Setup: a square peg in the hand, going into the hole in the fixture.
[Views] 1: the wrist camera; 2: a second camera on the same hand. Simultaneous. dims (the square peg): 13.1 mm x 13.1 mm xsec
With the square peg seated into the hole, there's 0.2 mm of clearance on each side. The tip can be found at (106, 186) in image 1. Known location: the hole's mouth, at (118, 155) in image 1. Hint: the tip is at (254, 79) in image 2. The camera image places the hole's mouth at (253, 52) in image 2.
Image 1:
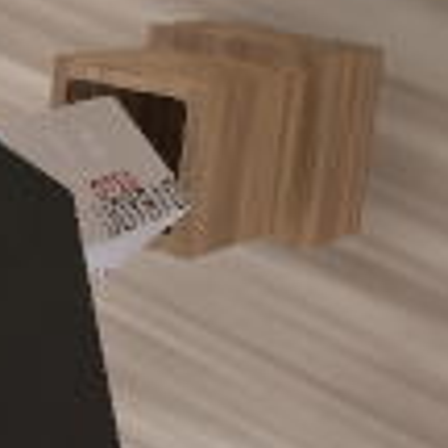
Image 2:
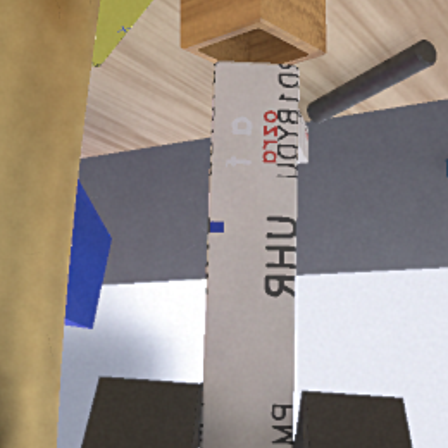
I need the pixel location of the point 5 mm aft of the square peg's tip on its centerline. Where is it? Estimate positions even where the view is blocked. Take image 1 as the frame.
(83, 194)
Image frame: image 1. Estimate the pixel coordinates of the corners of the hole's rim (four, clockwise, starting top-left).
(66, 75), (188, 100), (171, 237), (51, 207)
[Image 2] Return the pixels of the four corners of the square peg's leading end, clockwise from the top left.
(217, 60), (295, 64), (288, 96), (217, 93)
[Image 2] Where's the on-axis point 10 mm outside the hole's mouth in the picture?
(253, 111)
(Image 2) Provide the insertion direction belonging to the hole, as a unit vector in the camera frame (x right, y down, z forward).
[0.00, -0.99, 0.13]
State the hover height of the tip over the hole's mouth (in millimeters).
5.8
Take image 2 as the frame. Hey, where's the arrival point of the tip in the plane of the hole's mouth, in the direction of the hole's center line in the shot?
(254, 44)
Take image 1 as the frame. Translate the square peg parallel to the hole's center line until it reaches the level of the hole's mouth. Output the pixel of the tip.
(135, 180)
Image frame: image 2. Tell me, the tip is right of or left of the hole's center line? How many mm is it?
0.2 mm right
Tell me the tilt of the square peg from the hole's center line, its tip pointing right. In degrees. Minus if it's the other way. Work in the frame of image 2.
1
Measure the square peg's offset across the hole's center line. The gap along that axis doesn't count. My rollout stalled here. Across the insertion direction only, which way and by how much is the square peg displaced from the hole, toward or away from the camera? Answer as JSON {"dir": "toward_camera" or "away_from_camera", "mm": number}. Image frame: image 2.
{"dir": "toward_camera", "mm": 3.0}
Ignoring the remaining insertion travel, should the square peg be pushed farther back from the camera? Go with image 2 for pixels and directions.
Yes.
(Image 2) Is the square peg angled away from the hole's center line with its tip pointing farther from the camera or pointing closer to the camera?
Farther
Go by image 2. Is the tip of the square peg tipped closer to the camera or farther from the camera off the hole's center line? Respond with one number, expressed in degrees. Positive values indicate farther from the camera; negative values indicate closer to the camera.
4
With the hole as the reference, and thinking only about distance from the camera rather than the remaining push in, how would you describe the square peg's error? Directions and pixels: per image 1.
Closer to the camera than the target
